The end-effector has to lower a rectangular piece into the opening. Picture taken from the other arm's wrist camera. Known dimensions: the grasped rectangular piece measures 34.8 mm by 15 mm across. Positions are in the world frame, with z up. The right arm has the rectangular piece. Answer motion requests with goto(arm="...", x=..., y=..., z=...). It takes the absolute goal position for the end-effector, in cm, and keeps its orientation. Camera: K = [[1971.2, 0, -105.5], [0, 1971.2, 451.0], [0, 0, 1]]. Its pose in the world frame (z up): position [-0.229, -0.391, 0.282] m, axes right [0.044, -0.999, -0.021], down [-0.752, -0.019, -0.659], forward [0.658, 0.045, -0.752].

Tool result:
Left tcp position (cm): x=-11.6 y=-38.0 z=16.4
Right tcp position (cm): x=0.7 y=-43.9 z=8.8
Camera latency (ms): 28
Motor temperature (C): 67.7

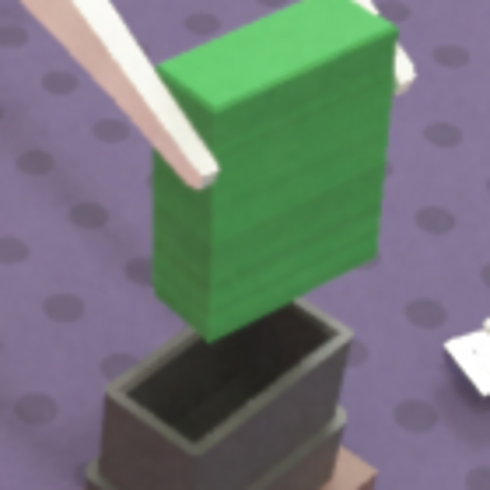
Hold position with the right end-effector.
goto(arm="right", x=0.7, y=-43.9, z=8.8)
